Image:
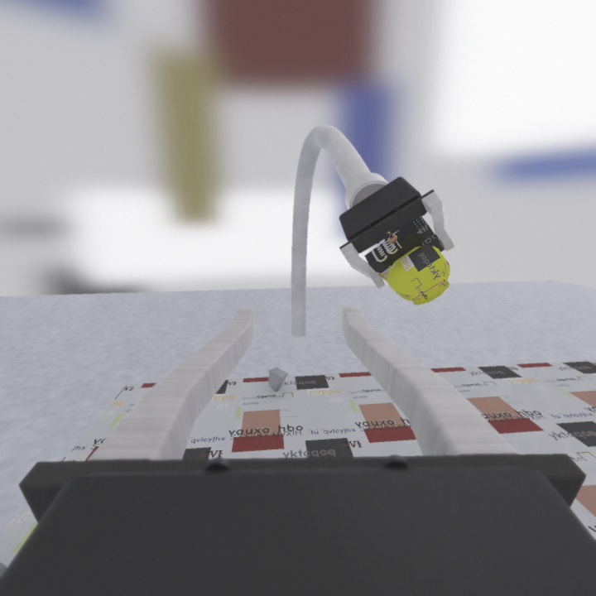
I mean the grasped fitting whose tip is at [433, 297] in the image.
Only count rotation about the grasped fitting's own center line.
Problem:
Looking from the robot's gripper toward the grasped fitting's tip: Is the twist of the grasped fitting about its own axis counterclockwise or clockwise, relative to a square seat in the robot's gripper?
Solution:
clockwise
